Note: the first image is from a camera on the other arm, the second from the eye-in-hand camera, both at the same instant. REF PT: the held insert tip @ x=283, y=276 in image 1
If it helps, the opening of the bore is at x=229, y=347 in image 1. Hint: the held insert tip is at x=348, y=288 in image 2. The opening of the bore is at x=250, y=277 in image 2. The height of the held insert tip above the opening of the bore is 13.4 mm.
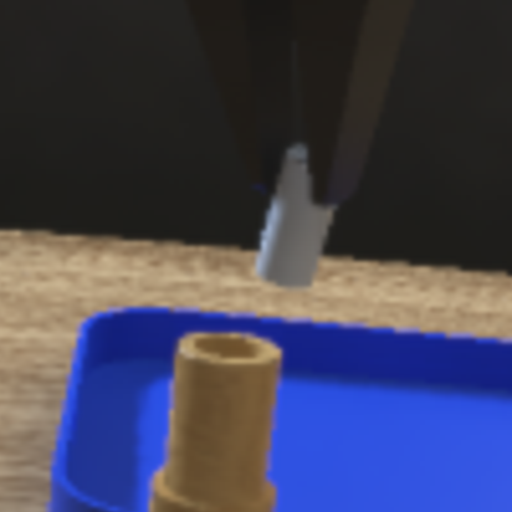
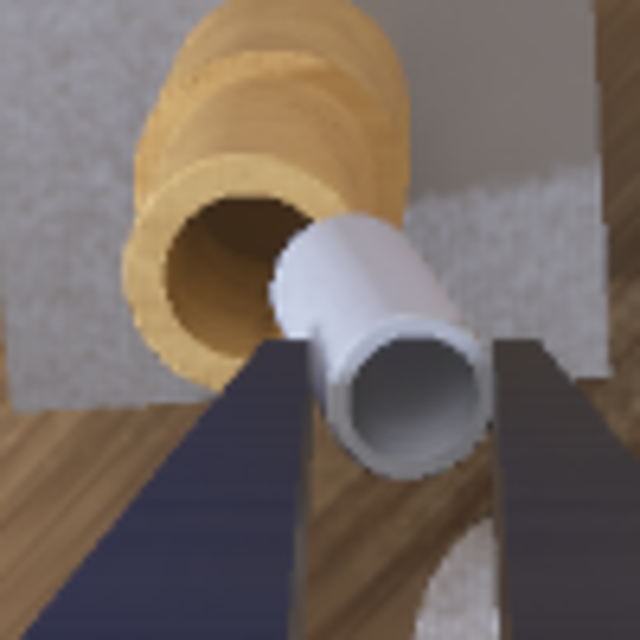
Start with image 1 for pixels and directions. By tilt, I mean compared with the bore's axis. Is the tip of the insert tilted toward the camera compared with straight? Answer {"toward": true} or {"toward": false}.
{"toward": false}

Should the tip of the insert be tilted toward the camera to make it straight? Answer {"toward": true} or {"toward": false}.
{"toward": true}

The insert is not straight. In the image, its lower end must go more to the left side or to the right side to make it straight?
right

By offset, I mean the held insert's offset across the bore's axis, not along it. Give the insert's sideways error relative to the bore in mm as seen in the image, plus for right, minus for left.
+7.3 mm

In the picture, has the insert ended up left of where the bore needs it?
No

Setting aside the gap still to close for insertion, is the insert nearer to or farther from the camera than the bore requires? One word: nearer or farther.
nearer

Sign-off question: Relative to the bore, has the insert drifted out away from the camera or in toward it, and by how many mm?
In toward the camera, 2.1 mm

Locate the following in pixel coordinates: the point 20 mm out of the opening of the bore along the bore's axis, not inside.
x=242, y=227

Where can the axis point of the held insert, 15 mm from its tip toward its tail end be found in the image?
x=308, y=189

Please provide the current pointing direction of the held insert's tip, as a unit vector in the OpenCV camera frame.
[-0.24, 0.84, 0.48]

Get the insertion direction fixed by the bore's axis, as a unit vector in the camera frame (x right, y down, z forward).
[-0.10, 0.92, 0.37]

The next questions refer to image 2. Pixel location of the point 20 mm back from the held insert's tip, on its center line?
x=412, y=396

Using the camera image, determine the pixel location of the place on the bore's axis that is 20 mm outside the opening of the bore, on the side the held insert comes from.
x=228, y=376

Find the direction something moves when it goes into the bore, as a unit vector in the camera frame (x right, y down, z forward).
[0.00, -0.24, 0.97]

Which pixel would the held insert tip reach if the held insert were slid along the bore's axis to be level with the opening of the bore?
x=353, y=229

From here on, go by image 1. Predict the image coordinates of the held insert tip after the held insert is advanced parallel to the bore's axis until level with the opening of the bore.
x=274, y=356
